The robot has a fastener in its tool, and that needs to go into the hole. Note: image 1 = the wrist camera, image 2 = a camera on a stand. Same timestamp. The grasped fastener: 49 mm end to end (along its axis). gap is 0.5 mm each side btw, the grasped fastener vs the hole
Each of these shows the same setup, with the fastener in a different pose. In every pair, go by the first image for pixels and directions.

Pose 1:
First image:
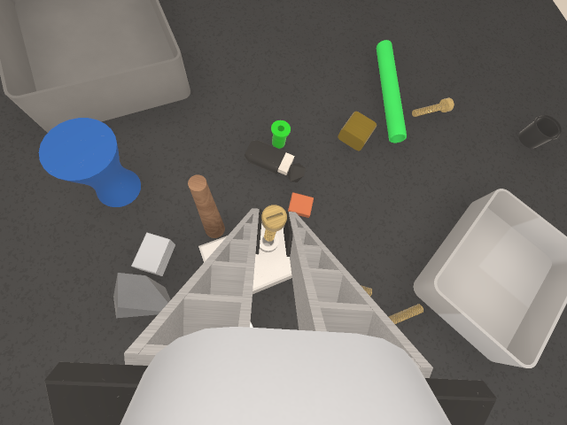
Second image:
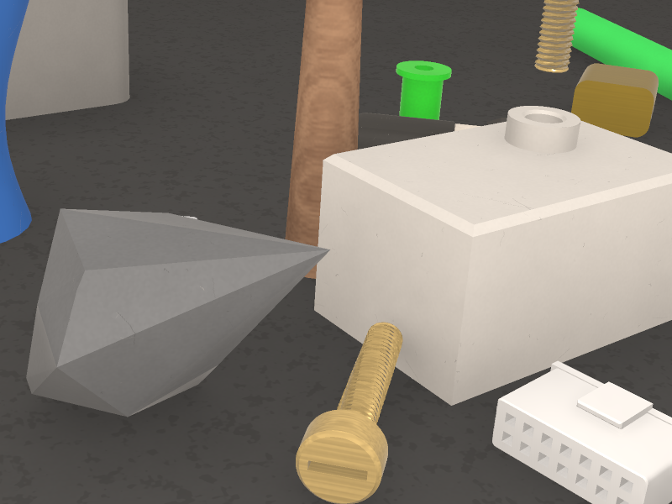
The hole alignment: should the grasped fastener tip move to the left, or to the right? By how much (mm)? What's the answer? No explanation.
0.0 mm
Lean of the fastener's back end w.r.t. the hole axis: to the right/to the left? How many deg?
0.0 degrees

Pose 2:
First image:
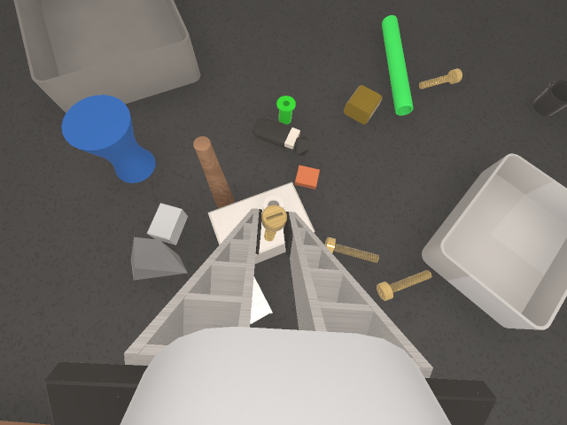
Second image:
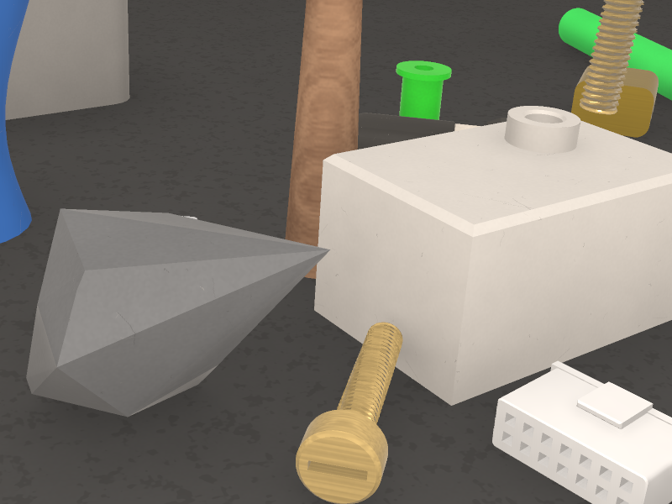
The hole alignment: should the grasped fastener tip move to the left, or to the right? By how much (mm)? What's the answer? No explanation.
Right, 3.2 mm
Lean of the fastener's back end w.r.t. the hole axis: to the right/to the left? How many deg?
Right, 4.0 degrees

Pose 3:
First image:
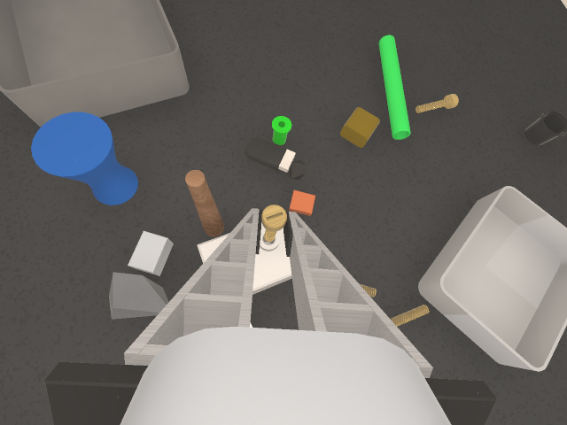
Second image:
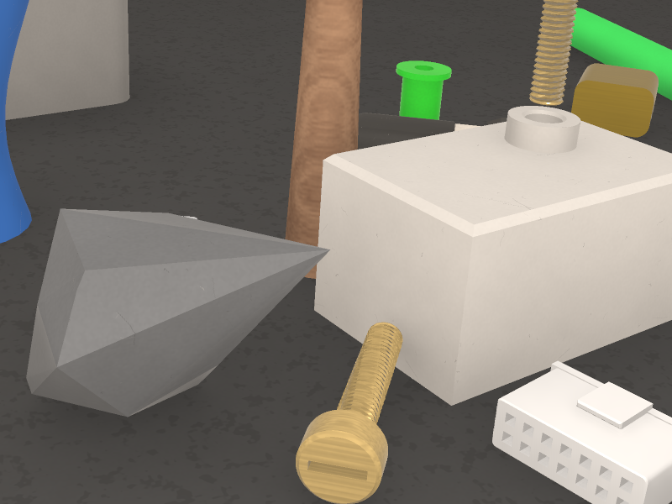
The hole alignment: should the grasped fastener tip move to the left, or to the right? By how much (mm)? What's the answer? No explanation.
Left, 0.1 mm
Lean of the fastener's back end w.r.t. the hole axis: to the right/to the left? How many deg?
Left, 0.1 degrees

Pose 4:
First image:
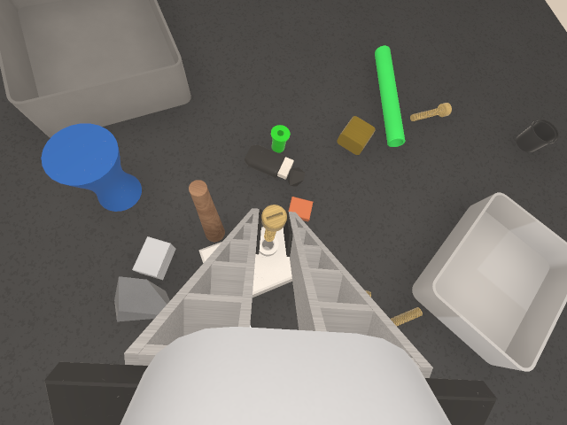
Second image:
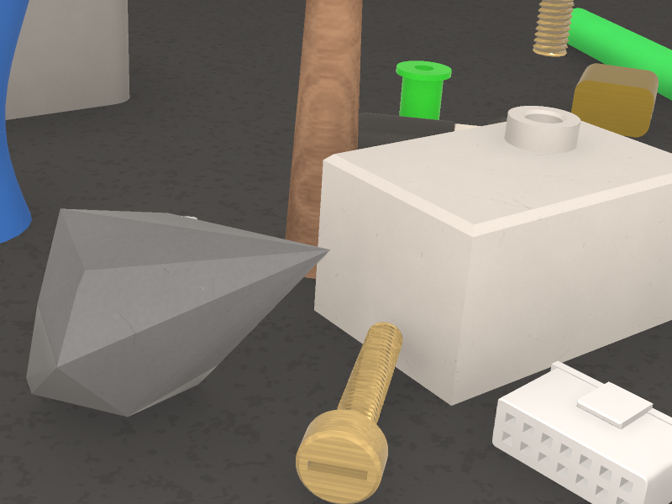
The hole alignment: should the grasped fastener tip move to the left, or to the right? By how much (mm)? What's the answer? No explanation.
0.0 mm
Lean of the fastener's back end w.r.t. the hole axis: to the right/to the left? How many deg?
0.0 degrees

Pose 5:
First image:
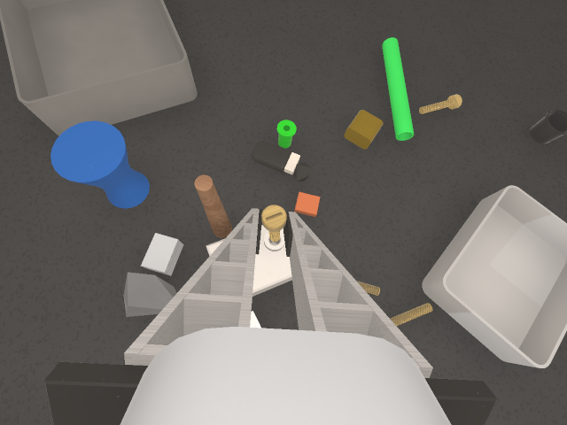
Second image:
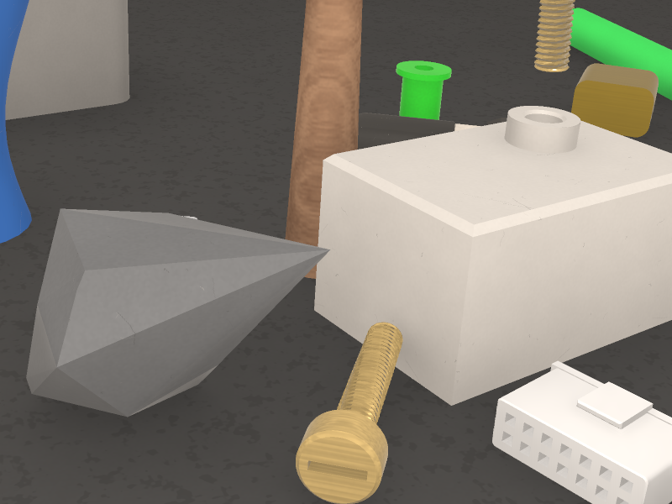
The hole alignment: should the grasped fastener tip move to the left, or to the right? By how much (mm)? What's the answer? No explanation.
Right, 0.6 mm
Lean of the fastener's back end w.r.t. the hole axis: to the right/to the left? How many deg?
Left, 3.5 degrees
